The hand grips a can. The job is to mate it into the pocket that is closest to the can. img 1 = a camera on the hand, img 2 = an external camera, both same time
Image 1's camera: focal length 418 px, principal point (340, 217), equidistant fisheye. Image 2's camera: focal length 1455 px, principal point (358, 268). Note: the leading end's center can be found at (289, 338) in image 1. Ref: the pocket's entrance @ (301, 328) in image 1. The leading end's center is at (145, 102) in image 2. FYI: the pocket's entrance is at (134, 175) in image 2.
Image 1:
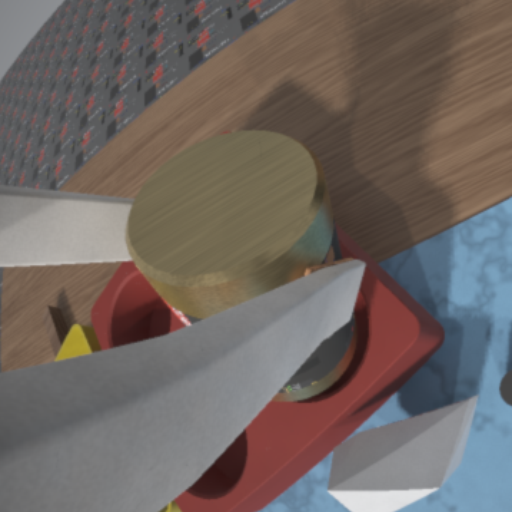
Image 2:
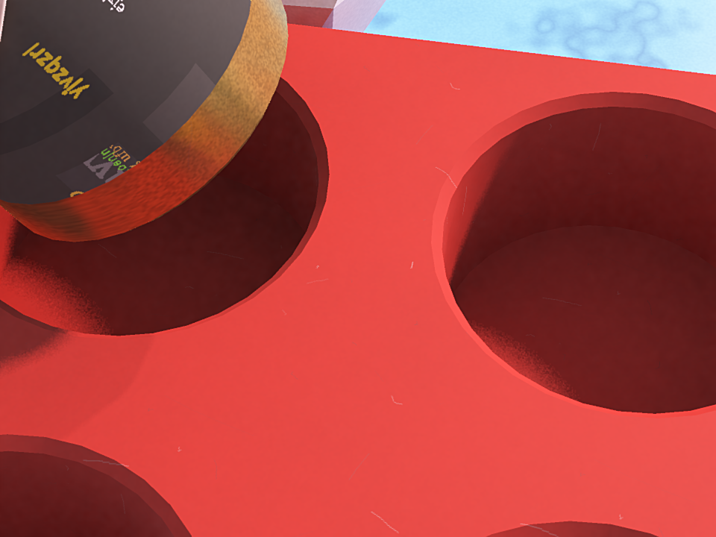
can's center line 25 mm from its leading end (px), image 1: (274, 310)
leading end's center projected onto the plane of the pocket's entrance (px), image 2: (155, 154)
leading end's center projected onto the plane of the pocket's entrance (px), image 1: (305, 340)
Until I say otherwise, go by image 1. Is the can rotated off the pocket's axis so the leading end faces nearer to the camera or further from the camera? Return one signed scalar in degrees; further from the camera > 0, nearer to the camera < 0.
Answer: +14
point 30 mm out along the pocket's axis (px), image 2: (110, 62)
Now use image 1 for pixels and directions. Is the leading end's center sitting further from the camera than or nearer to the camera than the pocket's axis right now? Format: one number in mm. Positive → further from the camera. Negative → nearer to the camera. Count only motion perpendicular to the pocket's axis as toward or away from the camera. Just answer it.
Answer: -3
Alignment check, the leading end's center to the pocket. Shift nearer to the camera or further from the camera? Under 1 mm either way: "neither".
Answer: further
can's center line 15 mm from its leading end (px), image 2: (95, 49)
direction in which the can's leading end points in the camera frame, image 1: [0.13, 0.67, 0.73]
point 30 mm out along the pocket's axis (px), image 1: (265, 321)
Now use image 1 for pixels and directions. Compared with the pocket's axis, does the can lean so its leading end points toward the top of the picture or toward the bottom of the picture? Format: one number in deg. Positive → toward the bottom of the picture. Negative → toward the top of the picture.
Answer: +24
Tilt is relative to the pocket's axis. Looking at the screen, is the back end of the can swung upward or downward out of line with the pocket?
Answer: upward
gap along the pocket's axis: 14 mm
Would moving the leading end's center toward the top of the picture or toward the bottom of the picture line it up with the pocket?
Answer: up
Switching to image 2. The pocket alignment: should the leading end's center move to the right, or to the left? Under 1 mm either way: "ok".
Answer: left
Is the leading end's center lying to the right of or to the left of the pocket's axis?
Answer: right
